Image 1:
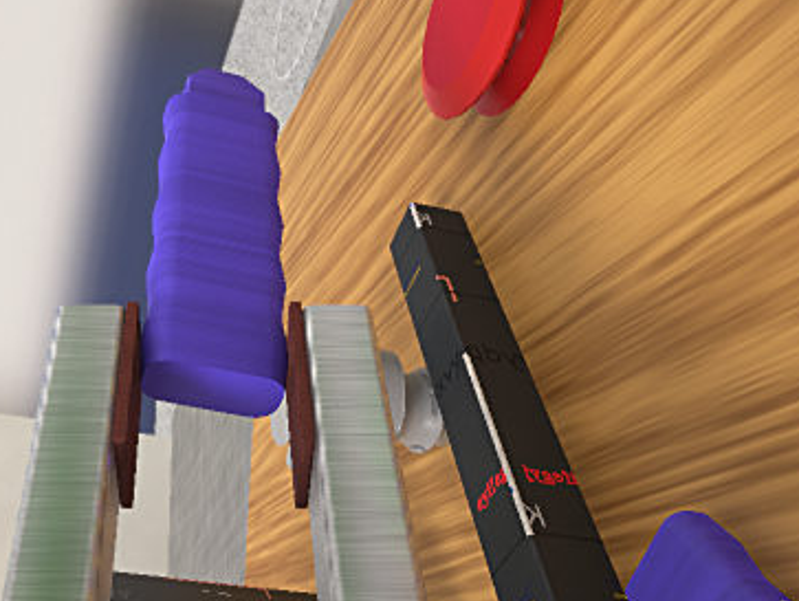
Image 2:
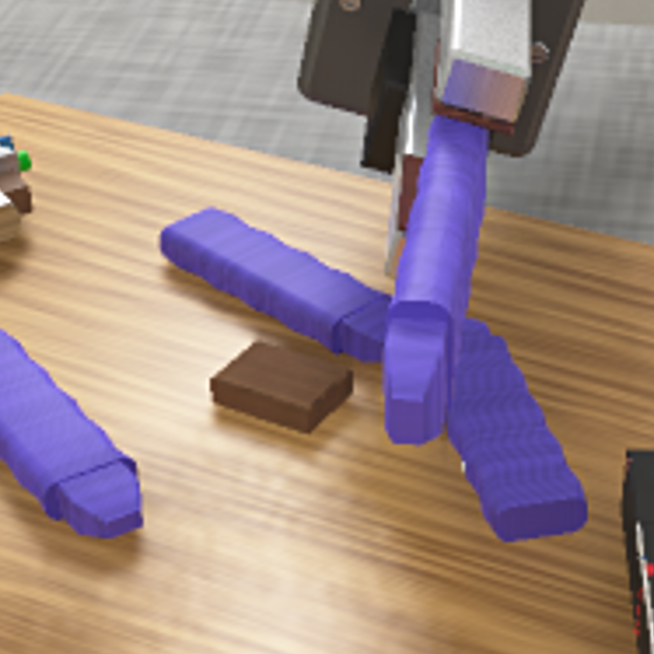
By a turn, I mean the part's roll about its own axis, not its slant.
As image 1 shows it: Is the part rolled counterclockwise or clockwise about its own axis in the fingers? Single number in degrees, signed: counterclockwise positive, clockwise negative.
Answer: -15
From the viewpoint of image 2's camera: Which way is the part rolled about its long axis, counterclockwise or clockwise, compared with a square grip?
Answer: Counterclockwise
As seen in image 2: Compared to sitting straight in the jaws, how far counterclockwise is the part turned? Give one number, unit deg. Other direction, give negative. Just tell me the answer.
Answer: 15
